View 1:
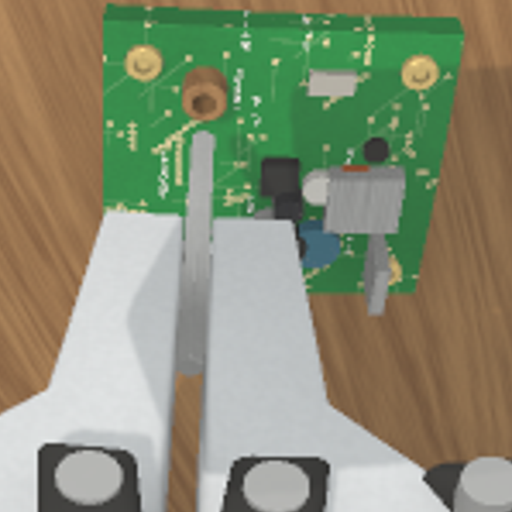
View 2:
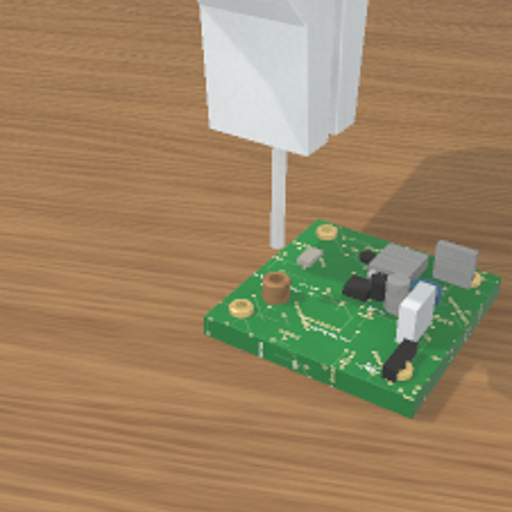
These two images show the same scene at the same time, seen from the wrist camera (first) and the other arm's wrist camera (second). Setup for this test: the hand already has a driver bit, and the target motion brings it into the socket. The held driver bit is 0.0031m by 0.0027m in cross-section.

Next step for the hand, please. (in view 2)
It's lined up and straight, so guide it straight in.
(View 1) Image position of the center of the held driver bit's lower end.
(203, 139)
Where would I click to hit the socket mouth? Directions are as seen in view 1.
(204, 104)
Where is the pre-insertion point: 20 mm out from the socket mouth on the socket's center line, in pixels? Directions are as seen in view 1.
(199, 201)
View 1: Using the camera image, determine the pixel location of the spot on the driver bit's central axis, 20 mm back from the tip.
(197, 247)
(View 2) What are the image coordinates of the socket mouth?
(276, 278)
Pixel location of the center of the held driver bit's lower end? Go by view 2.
(277, 245)
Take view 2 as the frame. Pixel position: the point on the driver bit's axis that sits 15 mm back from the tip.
(278, 179)
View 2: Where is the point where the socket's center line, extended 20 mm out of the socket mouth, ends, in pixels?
(278, 192)
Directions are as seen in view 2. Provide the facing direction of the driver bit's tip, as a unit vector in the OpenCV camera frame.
[-0.03, 0.83, 0.55]
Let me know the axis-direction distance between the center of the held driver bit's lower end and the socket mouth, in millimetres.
7.8 mm
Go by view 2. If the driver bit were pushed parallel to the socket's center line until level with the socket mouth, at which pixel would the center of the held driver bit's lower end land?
(276, 278)
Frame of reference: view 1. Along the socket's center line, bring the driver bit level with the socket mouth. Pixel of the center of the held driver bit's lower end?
(204, 104)
